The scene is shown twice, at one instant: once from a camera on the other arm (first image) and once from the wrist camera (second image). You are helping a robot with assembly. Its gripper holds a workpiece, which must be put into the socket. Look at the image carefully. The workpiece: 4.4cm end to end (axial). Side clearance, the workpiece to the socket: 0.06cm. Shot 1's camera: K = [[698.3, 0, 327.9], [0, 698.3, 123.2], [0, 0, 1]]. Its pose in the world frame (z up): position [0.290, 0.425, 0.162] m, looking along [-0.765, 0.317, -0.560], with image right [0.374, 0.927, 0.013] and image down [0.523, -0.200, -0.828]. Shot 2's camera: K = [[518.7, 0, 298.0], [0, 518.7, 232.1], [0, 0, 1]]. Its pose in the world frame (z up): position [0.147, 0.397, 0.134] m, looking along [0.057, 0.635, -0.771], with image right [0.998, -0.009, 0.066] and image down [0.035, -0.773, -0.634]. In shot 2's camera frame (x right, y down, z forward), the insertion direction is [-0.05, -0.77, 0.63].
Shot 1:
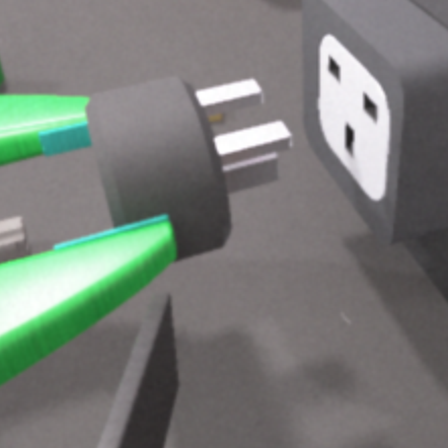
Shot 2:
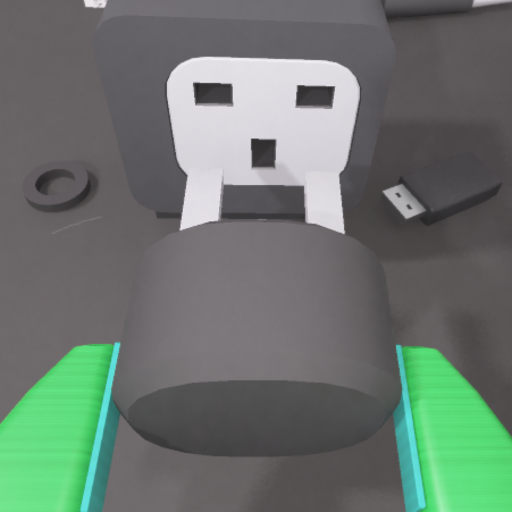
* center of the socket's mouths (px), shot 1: (350, 117)
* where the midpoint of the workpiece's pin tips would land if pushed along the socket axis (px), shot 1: (349, 123)
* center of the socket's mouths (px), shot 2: (263, 130)
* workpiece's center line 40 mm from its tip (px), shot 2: (259, 397)
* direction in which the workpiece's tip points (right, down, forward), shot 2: [-0.02, -0.79, 0.61]
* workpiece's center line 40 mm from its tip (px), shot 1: (121, 181)
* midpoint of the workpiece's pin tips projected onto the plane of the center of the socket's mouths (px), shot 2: (262, 137)

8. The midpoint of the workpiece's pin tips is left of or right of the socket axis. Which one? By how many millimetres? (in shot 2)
0 mm
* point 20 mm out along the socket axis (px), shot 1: (281, 133)
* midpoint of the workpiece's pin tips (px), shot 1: (274, 141)

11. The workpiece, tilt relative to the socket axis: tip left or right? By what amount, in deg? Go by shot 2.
right, 1°

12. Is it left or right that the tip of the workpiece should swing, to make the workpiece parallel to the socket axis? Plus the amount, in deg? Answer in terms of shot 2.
left, 1°

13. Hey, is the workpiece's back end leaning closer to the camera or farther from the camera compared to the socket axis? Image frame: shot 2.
farther

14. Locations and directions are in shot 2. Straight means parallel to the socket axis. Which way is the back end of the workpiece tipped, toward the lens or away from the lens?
Away from the lens

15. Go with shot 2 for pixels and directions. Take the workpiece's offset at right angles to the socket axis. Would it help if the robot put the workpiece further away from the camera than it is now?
No
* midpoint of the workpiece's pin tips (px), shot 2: (263, 207)
